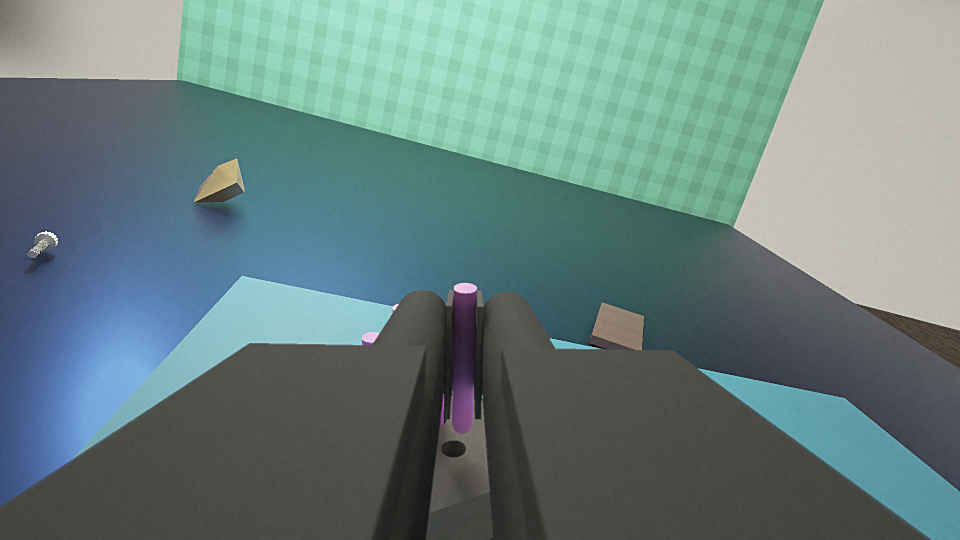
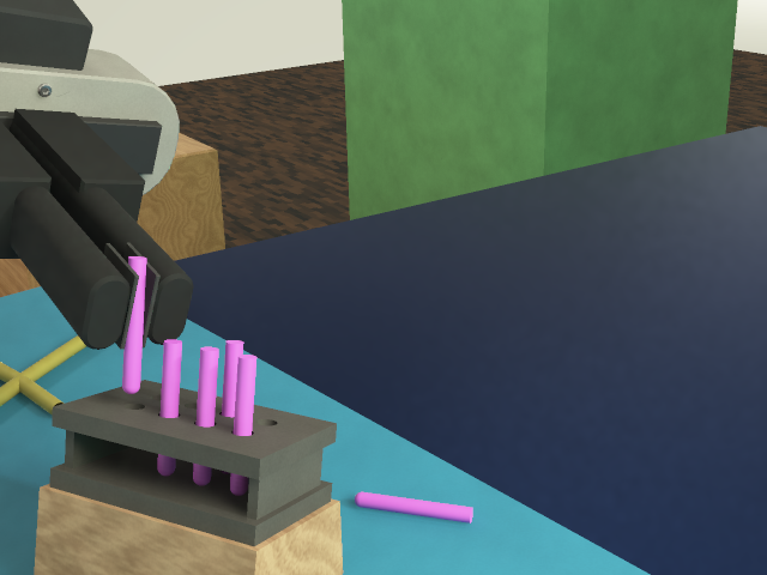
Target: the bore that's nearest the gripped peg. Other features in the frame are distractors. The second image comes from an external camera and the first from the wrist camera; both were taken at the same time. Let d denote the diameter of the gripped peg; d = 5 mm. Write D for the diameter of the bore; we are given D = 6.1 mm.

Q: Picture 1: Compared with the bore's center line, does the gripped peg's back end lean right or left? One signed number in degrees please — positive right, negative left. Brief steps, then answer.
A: Tip at (462, 430)
30 mm back along its center line: (464, 323)
If it were straight, that would be at (464, 323)
The difference has a component of 0.4 px left
At about 4.51 px/mm, that's 0.4 / 4.51 = 0.1 mm
Its back end leans asin(0.1 / 30) = 0° that way
Answer: 0

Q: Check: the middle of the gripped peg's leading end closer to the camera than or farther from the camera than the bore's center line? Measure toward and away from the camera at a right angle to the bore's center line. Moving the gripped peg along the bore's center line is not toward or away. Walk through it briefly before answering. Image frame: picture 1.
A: Picture 1: tip at (462, 430), bore at (453, 448)
Picture 2: tip at (130, 393), bore at (134, 406)
Let g be the gap along the axis, d the offset away from picture 1's camera, and s the offset to the right in picture 1
s ≈ 2.0 mm
In picture 1 it looks 4.1 mm out along the axis: 0.75 g + 0.66 d - 0.01 s = 4.1
In picture 2 it looks 3.5 mm out along the axis: 0.96 g - 0.25 d - 0.13 s = 3.5
Solving: g = 4.3 mm, d = 1.4 mm
Answer: Farther

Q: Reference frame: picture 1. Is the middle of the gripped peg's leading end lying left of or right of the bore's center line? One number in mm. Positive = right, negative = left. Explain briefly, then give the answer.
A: Tip at (462, 430), bore at (453, 448)
Gap along the axis ≈ 4.3 mm
Pushed straight in, it lands at (461, 444)
Its miss has a component of 8.1 px right
Scale that way ≈ 4.09 px/mm
Offset = 8.1 / 4.09 = 2.0 mm
Answer: 2.0
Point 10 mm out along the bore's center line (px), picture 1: (454, 415)
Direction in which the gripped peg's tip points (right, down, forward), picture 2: [-0.08, 0.98, 0.16]
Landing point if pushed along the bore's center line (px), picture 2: (130, 408)

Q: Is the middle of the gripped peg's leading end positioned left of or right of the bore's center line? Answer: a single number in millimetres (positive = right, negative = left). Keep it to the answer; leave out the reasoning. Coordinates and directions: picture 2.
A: -1.1
